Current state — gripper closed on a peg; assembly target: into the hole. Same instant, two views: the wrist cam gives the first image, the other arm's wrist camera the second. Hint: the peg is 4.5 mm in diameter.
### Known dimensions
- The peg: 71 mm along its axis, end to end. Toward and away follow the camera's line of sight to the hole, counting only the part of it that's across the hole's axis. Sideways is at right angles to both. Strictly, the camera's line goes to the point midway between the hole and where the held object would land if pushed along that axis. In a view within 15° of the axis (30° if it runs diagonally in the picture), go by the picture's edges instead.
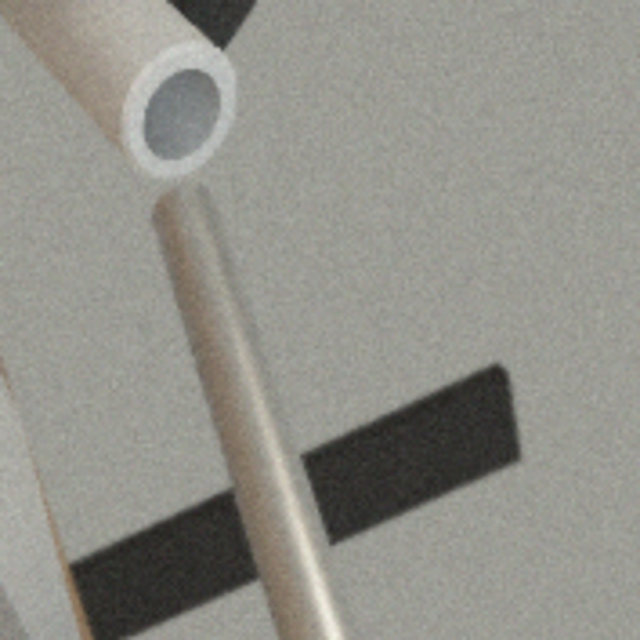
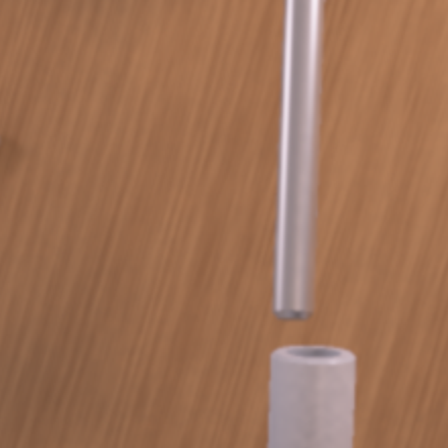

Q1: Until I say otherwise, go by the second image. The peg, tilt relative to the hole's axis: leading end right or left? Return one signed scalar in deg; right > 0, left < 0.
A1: 0
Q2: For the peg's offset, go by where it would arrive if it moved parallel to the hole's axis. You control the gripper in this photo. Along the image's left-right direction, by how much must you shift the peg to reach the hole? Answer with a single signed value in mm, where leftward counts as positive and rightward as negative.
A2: -2.3 mm
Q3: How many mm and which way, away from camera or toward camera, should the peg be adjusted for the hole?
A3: 4.0 mm toward the camera.
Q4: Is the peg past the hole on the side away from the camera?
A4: Yes
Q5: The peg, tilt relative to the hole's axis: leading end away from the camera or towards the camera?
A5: towards
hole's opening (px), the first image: (181, 115)
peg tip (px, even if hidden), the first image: (181, 205)
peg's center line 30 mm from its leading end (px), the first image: (291, 552)
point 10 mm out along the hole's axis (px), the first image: (248, 184)
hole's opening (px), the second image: (313, 352)
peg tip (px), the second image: (292, 319)
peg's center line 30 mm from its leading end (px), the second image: (302, 51)
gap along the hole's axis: 2.8 mm
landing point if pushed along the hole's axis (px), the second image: (291, 345)
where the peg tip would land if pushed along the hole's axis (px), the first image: (164, 186)
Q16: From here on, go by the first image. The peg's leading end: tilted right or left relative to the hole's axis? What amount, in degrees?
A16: right, 16°
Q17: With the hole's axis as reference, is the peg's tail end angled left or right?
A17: left
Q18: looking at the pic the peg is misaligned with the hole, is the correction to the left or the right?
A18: to the right
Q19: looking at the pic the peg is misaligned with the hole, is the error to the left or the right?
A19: to the left
